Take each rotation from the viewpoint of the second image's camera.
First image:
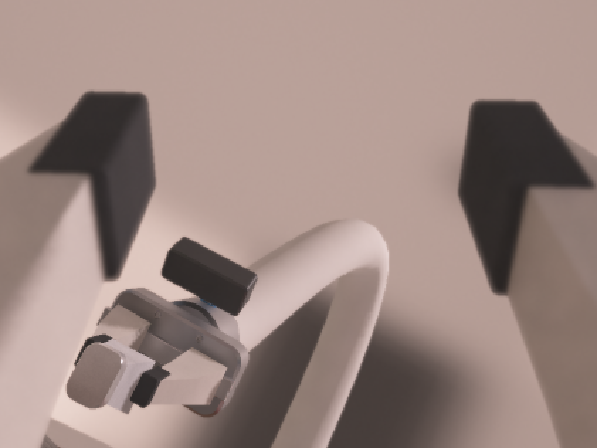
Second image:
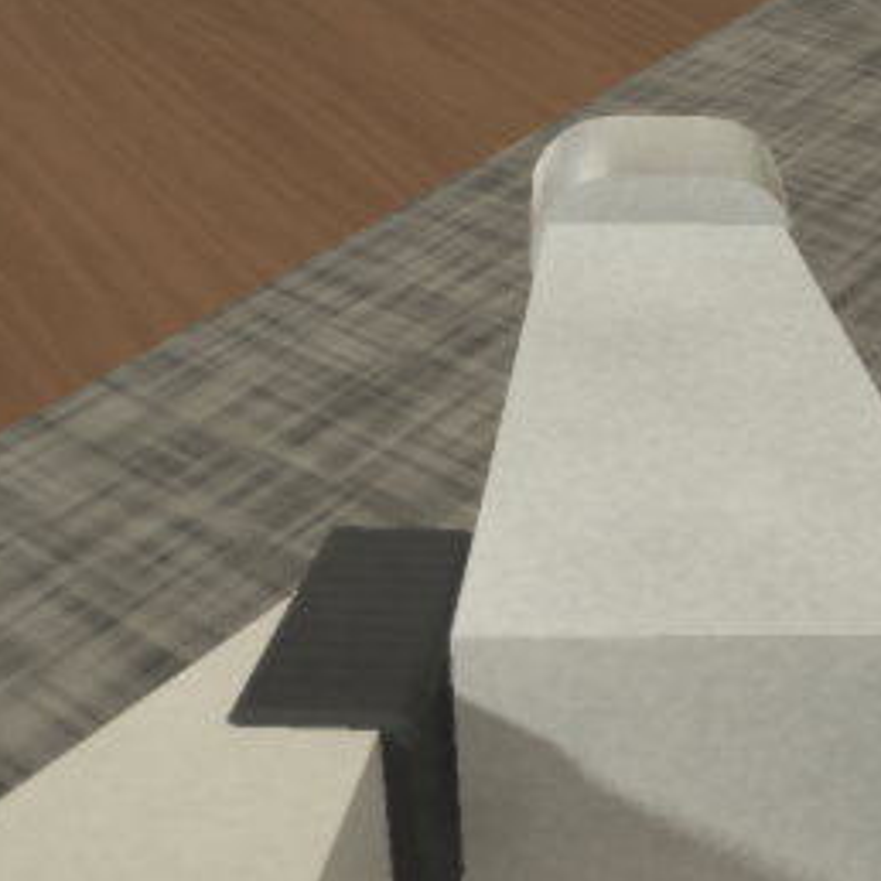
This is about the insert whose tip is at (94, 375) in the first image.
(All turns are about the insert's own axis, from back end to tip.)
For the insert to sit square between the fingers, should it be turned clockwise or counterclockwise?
Counterclockwise
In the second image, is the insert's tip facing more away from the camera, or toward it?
Away
